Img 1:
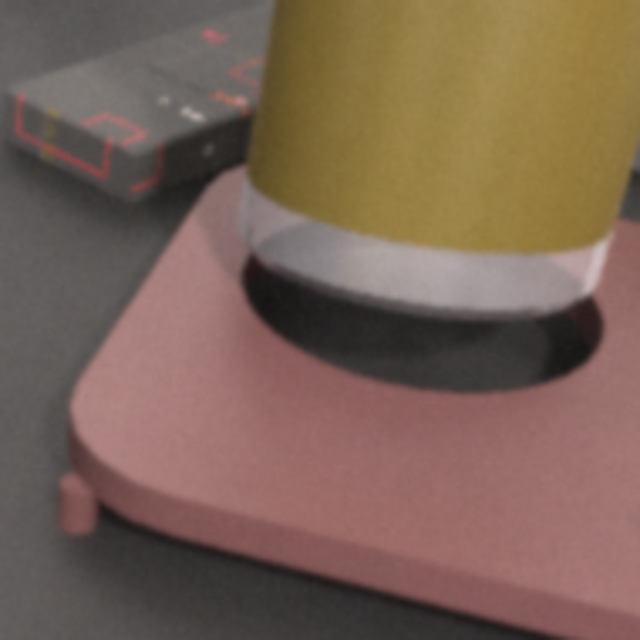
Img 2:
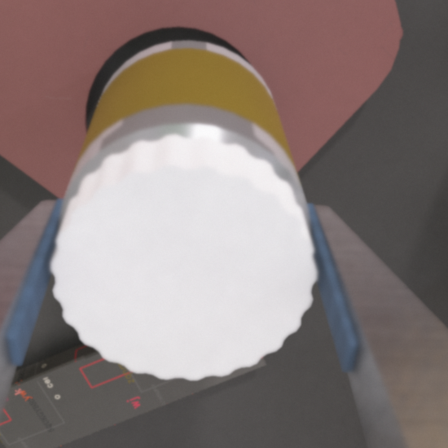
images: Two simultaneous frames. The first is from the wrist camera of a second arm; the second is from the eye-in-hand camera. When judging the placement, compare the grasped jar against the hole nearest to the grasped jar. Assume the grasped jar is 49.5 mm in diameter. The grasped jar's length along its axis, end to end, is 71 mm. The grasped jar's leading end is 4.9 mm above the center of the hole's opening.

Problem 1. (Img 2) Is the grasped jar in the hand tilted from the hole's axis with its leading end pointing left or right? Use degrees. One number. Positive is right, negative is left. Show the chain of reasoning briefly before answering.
Leading end at [186, 130]
50 mm back along its center line: [184, 224]
If it were straight, that would be at [206, 191]
The difference has a component of 21.7 px left
At about 4.9 px/mm, that's 21.7 / 4.9 = 4.4 mm
Its back end leans asin(4.4 / 50) = 5° that way, so its leading end points right
So: +5
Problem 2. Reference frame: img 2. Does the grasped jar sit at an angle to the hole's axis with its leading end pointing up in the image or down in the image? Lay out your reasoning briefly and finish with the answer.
Leading end at [186, 130]
50 mm back along its center line: [184, 224]
If it were straight, that would be at [206, 191]
The difference has a component of 33.6 px down in the image
At about 4.6 px/mm, that's 33.6 / 4.6 = 7.3 mm
Its back end leans asin(7.3 / 50) = 8° that way, so its leading end points up in the image
So: up
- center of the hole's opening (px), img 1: [421, 297]
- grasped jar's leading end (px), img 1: [412, 262]
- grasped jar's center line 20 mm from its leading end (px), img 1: [447, 108]
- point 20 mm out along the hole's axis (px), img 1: [457, 155]
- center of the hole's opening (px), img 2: [177, 122]
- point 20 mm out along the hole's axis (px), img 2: [182, 141]
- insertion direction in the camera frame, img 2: [-0.07, -0.41, 0.91]
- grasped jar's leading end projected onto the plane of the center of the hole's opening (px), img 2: [184, 126]
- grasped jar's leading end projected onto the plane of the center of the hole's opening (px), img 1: [404, 295]
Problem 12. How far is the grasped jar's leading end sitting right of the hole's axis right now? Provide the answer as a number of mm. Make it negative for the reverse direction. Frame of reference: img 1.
-2.4
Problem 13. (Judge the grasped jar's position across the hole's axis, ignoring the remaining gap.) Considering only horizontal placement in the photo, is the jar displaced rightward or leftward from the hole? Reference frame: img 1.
It's displaced leftward.
